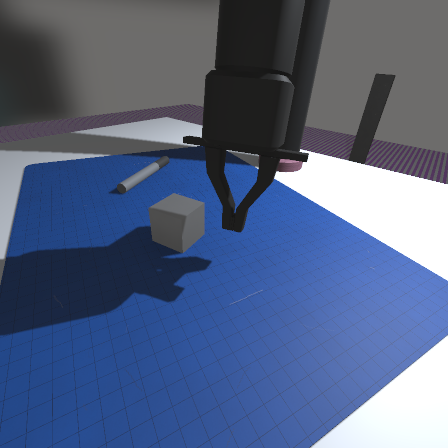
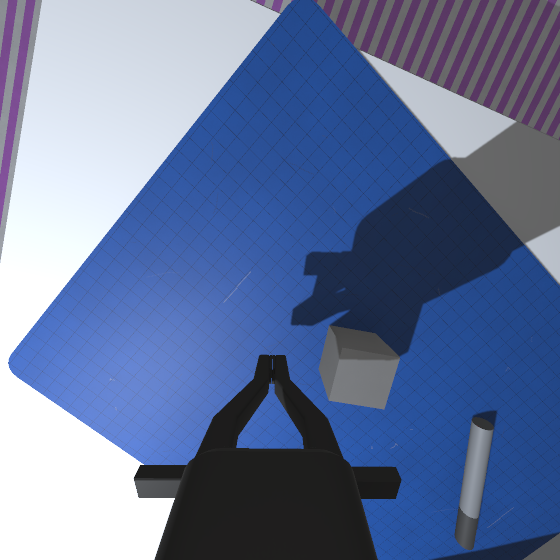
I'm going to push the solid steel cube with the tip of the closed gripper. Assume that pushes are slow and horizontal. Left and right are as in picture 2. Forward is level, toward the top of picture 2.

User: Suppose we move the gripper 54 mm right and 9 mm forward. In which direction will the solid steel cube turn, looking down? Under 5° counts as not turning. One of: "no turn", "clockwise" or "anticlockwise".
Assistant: clockwise

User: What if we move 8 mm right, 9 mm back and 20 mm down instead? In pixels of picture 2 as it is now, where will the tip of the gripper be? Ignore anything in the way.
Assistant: (282, 360)

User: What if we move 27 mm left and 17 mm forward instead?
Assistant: (235, 341)
